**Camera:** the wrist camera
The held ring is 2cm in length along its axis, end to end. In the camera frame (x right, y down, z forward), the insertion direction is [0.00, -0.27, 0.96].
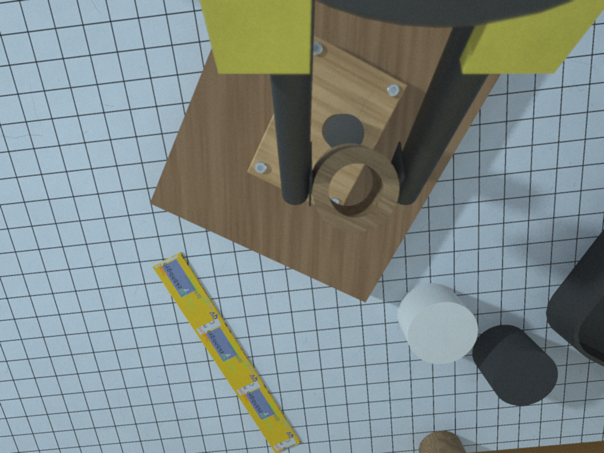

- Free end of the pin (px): (345, 133)
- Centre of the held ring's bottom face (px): (348, 182)
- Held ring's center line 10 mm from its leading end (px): (352, 186)
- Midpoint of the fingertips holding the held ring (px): (349, 190)
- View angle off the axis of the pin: 7 degrees
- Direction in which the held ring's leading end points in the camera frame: [-0.03, -0.27, 0.96]

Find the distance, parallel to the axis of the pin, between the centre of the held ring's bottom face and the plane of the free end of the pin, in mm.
Unclear when looking along the axis: about 0 to 17 mm. A side view would help.
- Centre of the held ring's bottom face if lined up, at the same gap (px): (347, 134)
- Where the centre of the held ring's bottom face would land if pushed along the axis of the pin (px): (345, 178)

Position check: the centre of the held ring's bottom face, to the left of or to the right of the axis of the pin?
Right

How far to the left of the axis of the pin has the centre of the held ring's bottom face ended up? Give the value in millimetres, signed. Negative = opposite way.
-0.9

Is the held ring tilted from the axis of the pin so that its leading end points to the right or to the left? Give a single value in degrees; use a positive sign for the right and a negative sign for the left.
-2

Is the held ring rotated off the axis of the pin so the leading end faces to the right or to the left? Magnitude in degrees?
2 degrees left

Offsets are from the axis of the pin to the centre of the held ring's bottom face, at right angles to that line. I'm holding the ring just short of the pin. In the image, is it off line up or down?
down

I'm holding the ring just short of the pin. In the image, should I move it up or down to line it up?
up
